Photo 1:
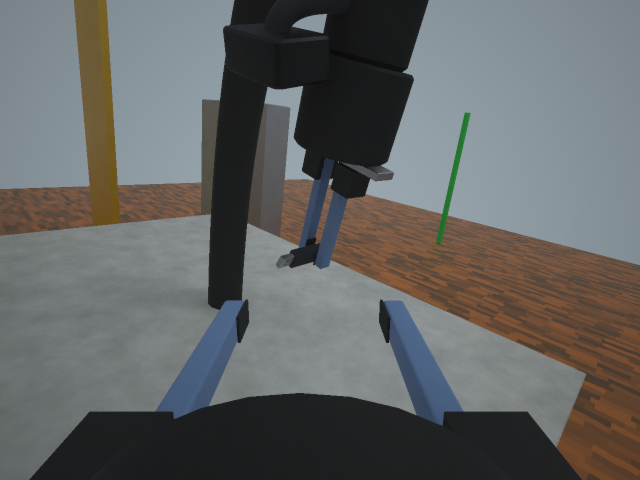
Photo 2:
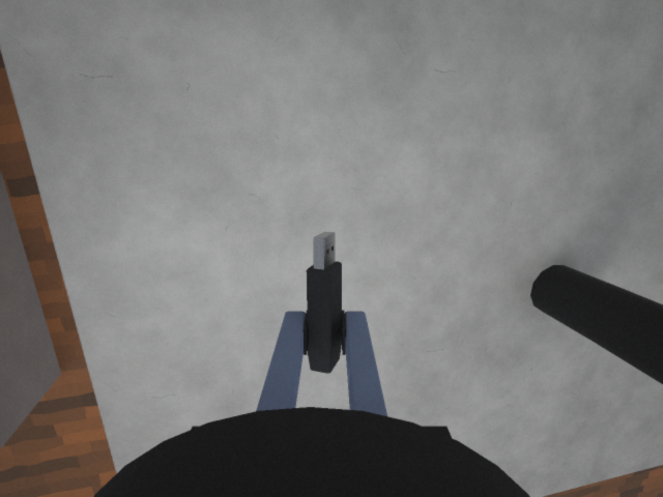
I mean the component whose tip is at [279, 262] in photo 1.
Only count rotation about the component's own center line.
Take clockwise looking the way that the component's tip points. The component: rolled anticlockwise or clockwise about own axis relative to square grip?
anticlockwise
